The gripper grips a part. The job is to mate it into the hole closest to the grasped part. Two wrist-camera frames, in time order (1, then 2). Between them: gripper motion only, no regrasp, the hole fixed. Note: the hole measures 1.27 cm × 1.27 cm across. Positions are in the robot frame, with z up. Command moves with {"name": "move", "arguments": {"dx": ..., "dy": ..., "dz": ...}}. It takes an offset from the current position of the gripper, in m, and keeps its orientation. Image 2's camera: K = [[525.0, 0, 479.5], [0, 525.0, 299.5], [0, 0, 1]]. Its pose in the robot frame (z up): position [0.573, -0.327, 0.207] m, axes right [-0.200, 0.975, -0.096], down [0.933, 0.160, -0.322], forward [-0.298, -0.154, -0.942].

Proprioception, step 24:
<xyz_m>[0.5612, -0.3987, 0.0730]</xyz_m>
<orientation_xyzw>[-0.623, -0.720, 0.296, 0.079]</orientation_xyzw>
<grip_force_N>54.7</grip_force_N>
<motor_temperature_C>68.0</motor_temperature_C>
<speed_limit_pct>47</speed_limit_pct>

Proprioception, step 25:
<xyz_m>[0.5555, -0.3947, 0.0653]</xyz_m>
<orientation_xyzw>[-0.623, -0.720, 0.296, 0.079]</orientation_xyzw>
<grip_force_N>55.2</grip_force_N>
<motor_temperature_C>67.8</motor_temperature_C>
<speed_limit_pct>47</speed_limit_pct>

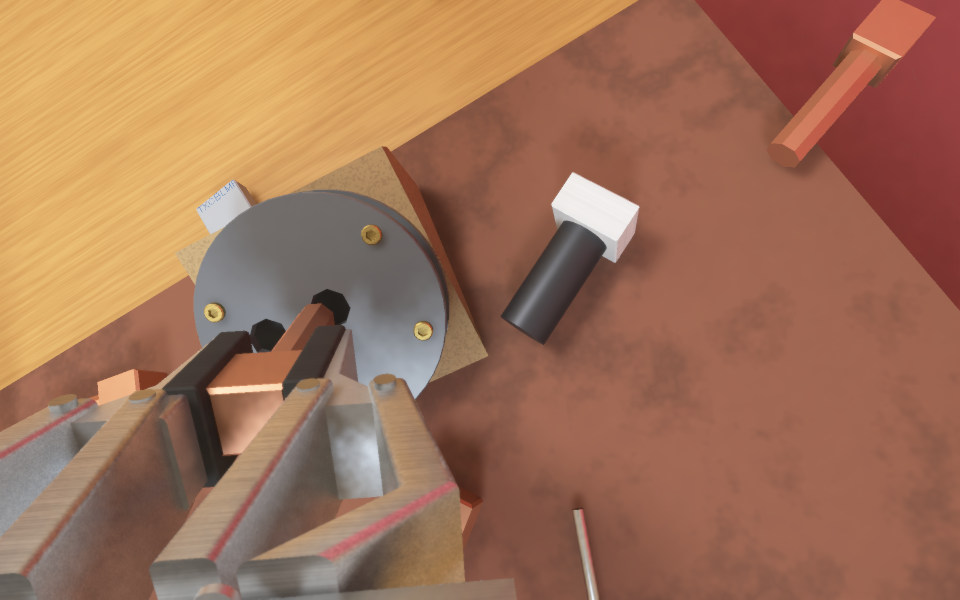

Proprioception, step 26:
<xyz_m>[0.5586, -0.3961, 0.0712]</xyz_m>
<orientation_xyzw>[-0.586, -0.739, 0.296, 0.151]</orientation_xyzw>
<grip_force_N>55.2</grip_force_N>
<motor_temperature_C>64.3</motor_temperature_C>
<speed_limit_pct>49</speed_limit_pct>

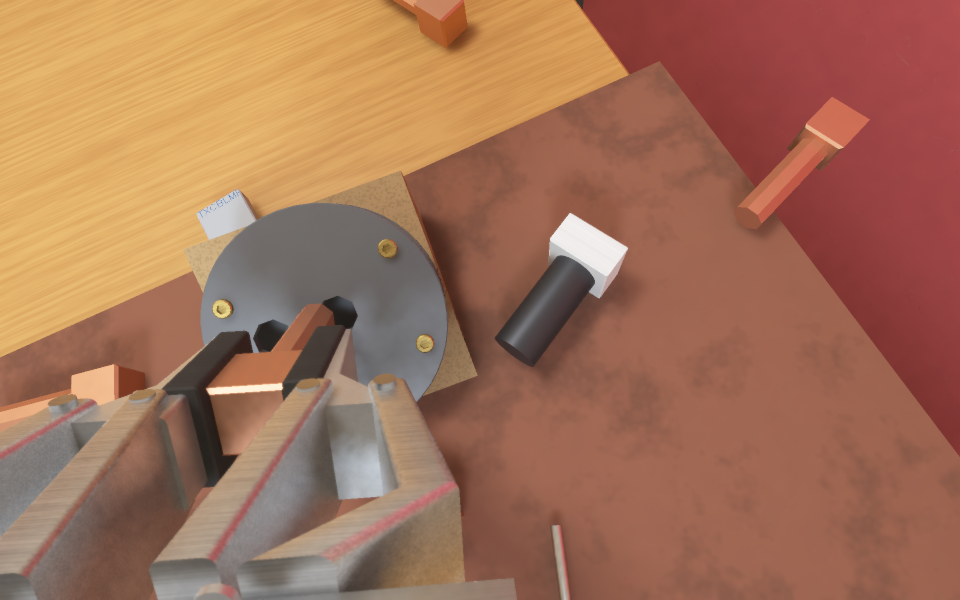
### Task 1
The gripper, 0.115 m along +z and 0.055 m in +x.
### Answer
{"name": "move", "arguments": {"dx": 0.0550, "dy": 0.0000, "dz": 0.1150}}
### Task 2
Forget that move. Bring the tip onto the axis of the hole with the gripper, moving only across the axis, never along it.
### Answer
{"name": "move", "arguments": {"dx": -0.0013, "dy": 0.0053, "dz": -0.0009}}
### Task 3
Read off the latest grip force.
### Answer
55.2 N
